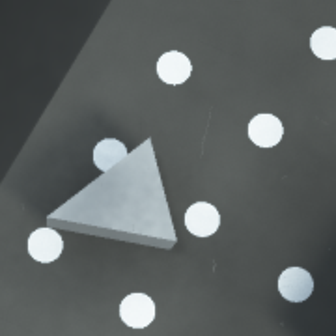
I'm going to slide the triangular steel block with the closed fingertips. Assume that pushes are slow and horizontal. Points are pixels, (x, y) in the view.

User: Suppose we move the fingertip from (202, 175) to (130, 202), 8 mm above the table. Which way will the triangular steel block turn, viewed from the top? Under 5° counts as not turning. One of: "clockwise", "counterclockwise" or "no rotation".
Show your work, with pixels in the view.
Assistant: In the view, it goes mostly left.
The center of mass is at (122, 203).
The push's line passes through the center of mass.
Pushing left, through the center of mass, slides it with almost no turn.
Answer: no rotation
